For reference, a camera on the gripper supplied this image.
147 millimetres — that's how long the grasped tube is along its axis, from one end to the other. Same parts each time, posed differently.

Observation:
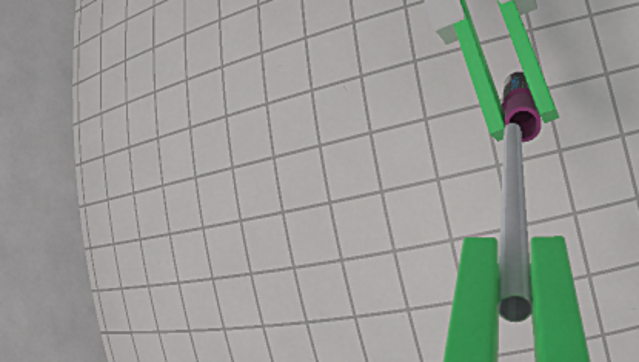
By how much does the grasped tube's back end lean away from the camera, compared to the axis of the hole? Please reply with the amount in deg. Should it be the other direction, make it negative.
0.0
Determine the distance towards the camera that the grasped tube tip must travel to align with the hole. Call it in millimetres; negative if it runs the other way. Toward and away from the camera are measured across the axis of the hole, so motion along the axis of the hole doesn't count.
3
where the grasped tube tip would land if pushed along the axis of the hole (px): (512, 131)

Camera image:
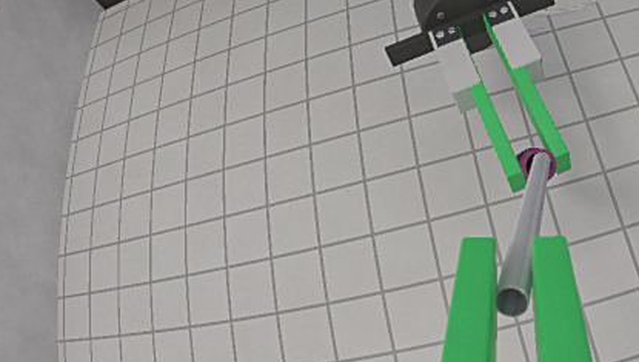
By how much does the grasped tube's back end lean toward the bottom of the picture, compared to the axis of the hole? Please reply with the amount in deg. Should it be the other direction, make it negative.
13.6
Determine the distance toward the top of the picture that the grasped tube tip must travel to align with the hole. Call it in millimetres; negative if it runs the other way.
-3
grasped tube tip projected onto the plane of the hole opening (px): (539, 160)

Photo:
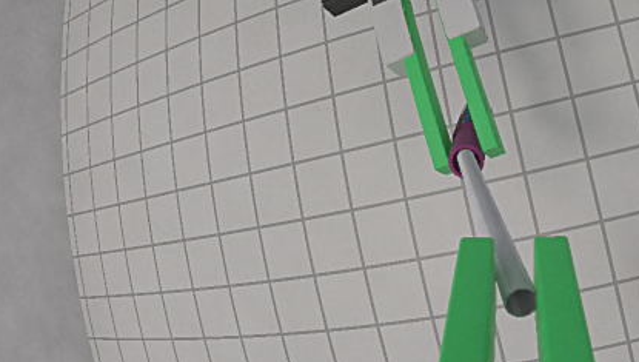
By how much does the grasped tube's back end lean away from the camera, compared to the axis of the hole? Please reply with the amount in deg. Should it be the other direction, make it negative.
-7.8
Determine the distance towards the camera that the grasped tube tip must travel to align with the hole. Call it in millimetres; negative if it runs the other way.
-3
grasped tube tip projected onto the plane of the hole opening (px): (466, 156)

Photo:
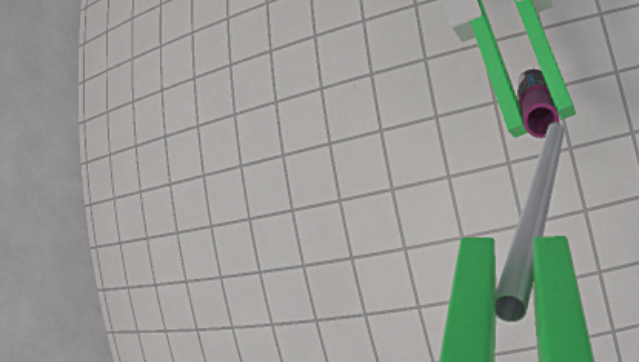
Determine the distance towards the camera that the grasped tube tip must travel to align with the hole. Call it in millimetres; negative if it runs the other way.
5
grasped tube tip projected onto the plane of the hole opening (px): (555, 128)

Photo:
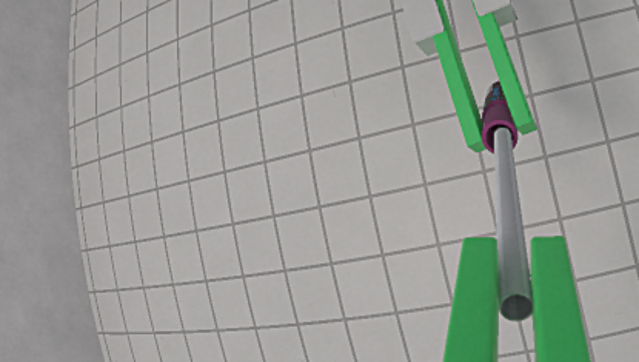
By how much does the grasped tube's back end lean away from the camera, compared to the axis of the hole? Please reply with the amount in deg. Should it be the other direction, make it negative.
-1.5
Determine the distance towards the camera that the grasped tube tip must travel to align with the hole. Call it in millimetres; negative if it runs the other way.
-1
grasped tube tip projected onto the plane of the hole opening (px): (502, 134)

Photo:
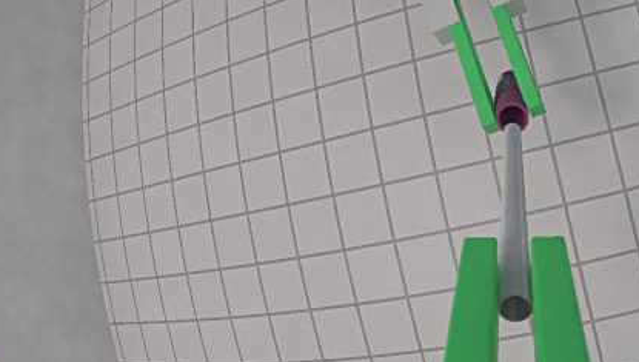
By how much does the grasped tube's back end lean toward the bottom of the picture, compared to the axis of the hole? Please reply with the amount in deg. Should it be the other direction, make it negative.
0.0
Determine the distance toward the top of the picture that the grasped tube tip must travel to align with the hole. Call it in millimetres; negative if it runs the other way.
0
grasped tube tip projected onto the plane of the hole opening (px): (512, 118)
